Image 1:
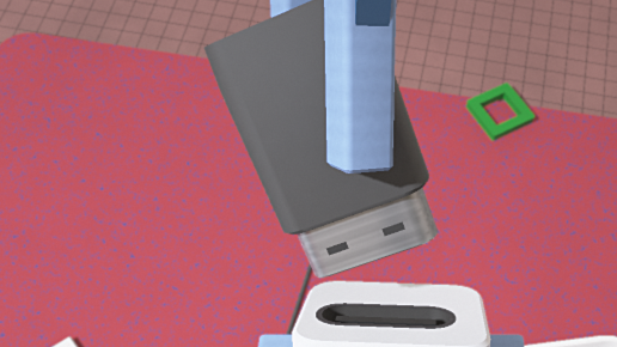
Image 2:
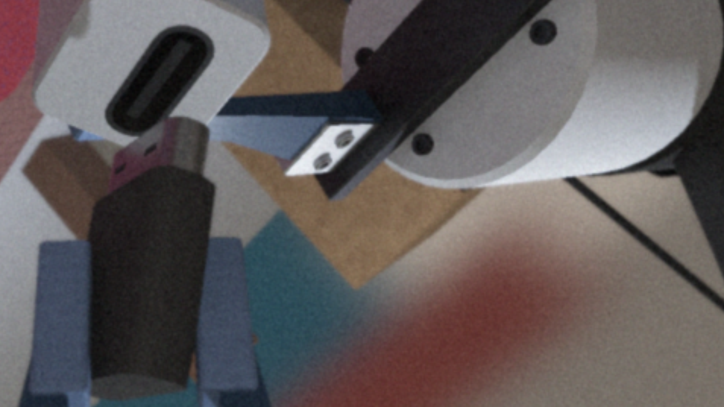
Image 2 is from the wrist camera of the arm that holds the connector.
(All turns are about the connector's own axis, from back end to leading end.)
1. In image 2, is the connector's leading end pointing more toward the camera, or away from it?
Away
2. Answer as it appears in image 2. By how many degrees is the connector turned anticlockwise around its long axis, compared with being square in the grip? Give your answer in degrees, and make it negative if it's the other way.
-29
